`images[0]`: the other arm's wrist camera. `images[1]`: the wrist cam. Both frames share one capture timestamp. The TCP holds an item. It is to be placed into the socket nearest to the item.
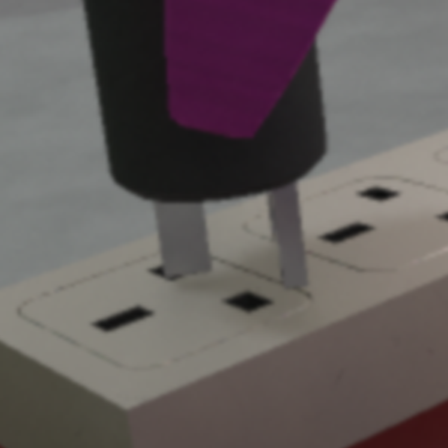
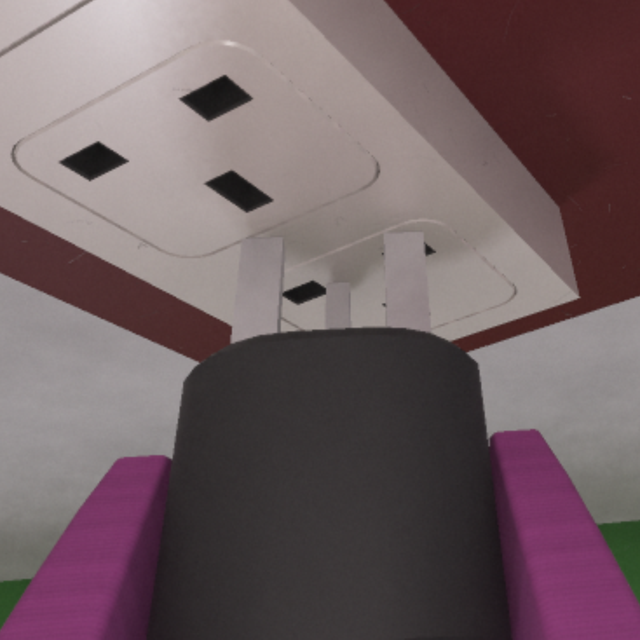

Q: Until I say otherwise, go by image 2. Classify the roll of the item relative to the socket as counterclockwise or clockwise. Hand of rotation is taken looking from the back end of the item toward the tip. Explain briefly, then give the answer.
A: Across its tip, its midline runs from (251, 273) to (420, 266)
Matched to the socket, that would run from (270, 295) to (407, 242)
So it's rolled about 33° clockwise
Answer: clockwise

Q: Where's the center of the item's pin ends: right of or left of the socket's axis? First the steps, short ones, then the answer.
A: Tip at (336, 269), socket at (385, 294)
Gap along the axis ≈ 1.7 mm
Pushed straight in, it lands at (336, 260)
Its miss has a component of 47.8 px left
Scale that way ≈ 5.67 px/mm
Offset = 47.8 / 5.67 = 8.4 mm
Answer: left

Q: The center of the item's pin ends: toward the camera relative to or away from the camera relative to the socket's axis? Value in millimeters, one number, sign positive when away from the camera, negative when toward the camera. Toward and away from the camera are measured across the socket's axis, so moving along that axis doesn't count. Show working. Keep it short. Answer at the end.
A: Image 2: tip at (336, 269), socket at (385, 294)
Image 1: tip at (232, 265), socket at (161, 304)
Let g be the gap along the axis, d the offset away from image 2's camera, and s the offset to the right in image 2
s ≈ -8.4 mm
In image 2 it looks -4.5 mm out along the axis: 0.88 g + 0.48 d + 0.02 s = -4.5
In image 1 it looks 12.8 mm across the axis (right is positive): -1.0 d - 0.06 s = 12.8
Solving: g = 1.8 mm, d = -12.3 mm
Answer: -12.3

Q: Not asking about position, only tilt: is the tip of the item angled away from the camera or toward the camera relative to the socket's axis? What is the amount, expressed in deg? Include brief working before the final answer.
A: Tip at (336, 269)
30 mm back along its center line: (335, 454)
If it were straight, that would be at (335, 454)
The difference has a component of 0.0 px away from the camera
At about 2.34 px/mm, that's 0.0 / 2.34 = 0.0 mm
Its back end leans asin(0.0 / 30) = 0° that way
Answer: 0°
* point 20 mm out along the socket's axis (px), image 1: (143, 188)
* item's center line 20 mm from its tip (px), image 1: (217, 152)
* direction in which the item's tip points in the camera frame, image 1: [0.12, 0.94, 0.33]
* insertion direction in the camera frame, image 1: [0.12, 0.94, 0.33]
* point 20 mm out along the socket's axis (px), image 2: (389, 402)
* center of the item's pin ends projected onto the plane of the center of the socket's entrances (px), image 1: (234, 275)
